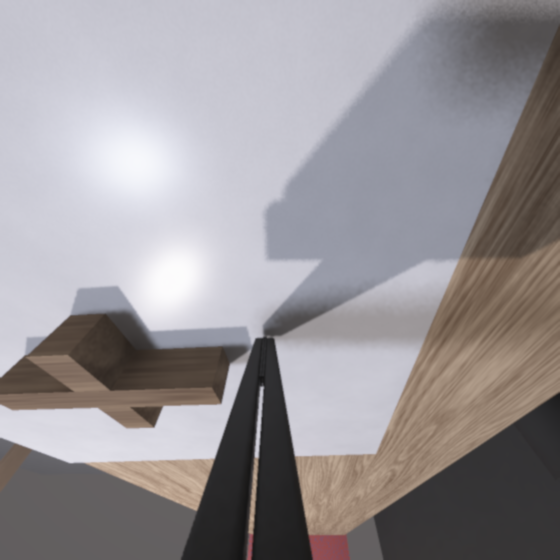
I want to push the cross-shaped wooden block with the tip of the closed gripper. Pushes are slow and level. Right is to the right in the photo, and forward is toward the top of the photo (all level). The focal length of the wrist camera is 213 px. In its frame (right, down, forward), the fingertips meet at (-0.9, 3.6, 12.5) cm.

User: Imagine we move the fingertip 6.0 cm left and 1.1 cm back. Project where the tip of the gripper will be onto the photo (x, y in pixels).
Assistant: (168, 352)

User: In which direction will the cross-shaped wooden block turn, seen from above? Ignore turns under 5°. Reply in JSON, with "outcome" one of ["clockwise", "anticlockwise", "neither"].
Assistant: {"outcome": "neither"}

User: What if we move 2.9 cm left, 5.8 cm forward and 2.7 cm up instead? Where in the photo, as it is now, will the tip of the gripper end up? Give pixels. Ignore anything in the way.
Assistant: (160, 300)
